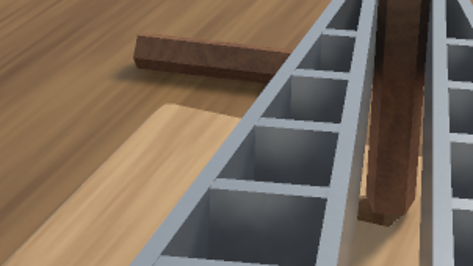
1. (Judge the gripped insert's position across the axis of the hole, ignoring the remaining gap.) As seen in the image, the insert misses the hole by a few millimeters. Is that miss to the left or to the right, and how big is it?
To the right, 1.8 mm
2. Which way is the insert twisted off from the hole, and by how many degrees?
Counterclockwise, 13°
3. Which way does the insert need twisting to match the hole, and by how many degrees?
Clockwise, 13°
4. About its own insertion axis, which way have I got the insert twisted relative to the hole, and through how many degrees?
Counterclockwise, through 13 degrees.
